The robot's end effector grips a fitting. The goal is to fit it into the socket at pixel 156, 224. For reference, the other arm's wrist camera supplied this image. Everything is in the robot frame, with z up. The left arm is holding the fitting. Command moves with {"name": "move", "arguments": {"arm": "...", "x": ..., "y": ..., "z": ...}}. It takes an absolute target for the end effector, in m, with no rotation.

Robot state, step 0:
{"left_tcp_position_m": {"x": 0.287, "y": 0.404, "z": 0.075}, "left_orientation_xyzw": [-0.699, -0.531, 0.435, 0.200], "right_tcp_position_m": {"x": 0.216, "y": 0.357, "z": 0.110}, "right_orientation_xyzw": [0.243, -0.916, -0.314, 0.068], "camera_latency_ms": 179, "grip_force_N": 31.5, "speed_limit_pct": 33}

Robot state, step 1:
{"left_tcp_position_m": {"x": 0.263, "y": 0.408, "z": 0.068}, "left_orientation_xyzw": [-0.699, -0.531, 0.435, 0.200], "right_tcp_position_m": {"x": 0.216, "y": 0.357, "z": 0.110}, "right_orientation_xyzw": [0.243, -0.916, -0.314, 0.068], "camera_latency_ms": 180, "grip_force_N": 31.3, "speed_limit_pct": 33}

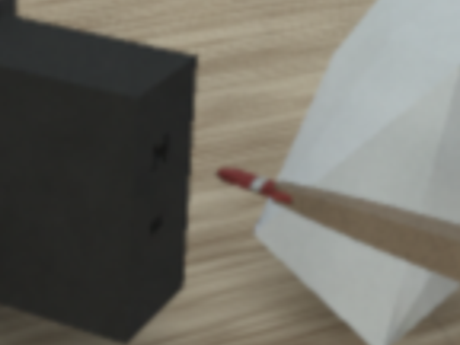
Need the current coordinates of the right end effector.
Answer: {"x": 0.216, "y": 0.357, "z": 0.110}
